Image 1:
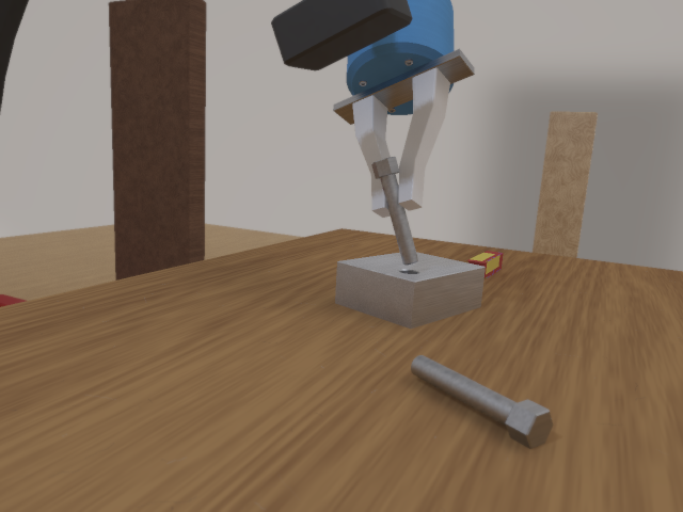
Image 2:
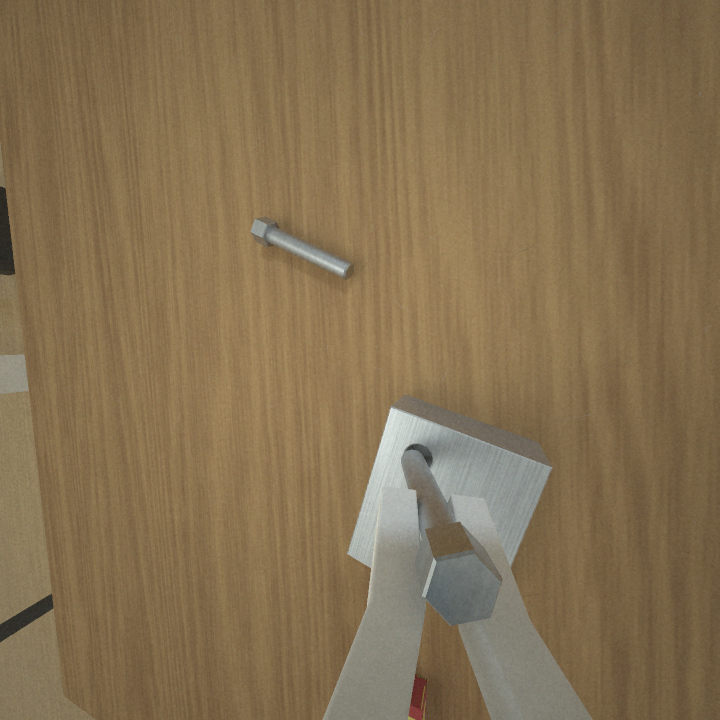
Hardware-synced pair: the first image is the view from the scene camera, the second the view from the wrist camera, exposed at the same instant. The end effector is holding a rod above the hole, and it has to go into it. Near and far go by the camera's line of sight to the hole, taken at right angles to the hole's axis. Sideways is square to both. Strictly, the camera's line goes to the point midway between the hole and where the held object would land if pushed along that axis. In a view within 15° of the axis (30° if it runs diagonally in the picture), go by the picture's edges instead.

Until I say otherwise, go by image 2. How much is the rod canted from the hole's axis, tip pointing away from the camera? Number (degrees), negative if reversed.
11
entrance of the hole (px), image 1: [409, 271]
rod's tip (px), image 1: [411, 263]
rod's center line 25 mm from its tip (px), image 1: [400, 222]
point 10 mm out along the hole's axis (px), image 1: [410, 255]
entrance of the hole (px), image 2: [418, 458]
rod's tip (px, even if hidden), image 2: [412, 460]
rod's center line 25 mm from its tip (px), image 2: [424, 490]
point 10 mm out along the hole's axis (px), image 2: [413, 468]
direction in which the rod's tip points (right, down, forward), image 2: [0.04, -0.02, 1.00]
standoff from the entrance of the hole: 5.3 mm
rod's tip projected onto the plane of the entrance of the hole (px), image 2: [415, 455]
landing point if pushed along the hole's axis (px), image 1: [410, 272]
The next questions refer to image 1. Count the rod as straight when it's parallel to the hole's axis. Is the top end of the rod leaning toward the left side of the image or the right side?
Left side
